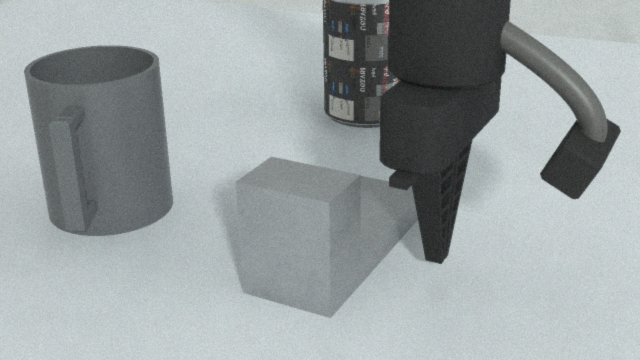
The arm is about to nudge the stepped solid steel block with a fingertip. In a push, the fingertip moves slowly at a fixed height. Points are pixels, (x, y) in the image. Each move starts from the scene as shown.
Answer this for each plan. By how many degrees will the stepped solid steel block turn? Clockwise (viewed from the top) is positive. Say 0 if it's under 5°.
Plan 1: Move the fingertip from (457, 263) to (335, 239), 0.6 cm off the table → -26
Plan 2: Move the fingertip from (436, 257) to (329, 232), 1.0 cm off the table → -31
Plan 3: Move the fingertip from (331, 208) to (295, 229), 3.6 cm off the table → 0
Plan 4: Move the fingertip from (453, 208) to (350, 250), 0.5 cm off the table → -16
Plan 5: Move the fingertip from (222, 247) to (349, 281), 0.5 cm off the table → -33
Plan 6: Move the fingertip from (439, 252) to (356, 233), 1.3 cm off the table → -17
